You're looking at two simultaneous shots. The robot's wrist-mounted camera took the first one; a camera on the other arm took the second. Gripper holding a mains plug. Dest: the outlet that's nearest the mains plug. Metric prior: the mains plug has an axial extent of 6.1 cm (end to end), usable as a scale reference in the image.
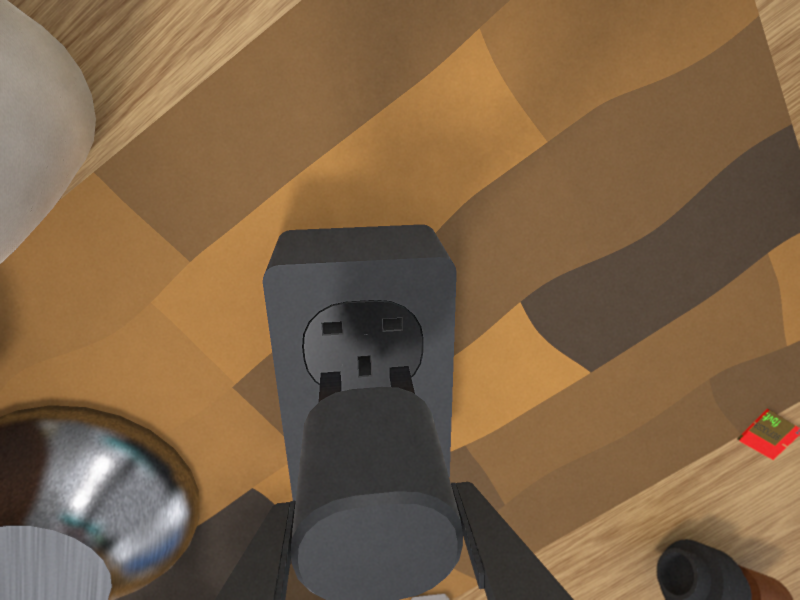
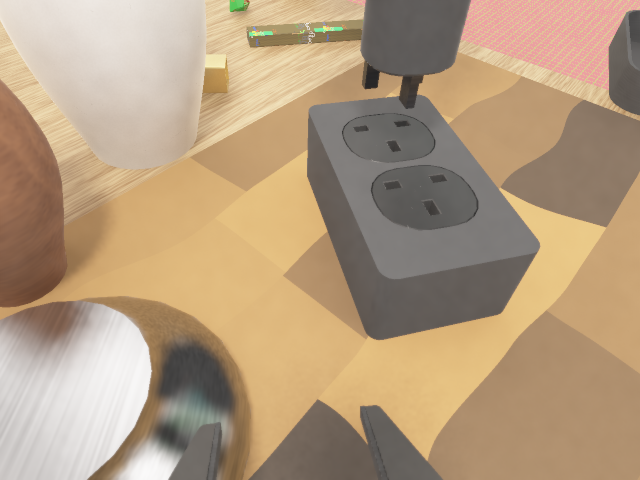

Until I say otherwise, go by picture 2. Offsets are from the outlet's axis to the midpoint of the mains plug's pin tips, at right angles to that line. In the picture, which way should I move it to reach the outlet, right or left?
left
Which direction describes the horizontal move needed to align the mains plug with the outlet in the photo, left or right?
Left
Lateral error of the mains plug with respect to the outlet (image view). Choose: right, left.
Right
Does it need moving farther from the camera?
Yes.
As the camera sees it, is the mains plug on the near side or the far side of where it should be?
the near side
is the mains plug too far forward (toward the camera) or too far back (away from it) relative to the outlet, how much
too far forward, 4.1 mm
